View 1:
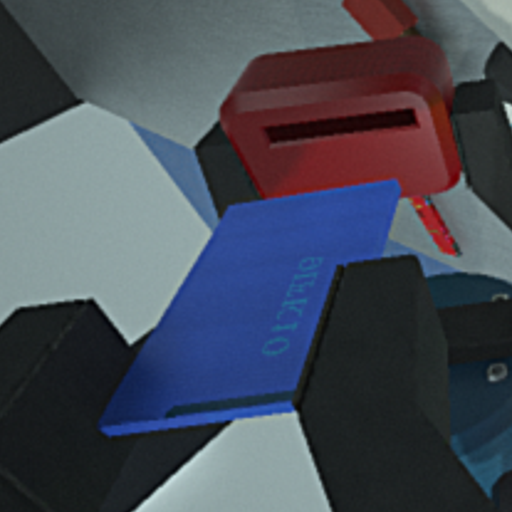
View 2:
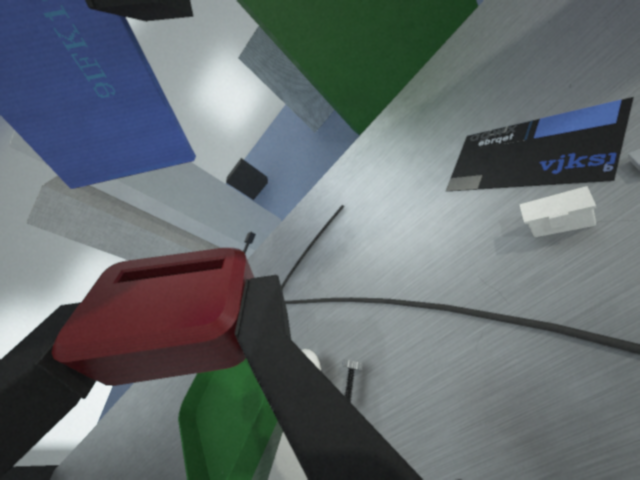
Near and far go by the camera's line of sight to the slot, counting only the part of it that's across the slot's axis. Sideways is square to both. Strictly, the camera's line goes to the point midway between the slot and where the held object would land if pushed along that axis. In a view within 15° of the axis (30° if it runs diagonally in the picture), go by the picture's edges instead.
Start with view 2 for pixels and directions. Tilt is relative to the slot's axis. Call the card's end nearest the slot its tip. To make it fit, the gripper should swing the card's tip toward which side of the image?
Left

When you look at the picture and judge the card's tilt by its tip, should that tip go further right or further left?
The tip should go further left.

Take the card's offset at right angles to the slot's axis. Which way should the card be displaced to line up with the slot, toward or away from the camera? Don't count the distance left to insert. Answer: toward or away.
toward

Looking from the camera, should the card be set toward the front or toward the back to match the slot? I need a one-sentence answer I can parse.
It should be set toward the front.

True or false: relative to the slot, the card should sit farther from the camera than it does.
False

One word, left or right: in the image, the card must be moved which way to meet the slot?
left

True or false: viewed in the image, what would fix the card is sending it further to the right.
False
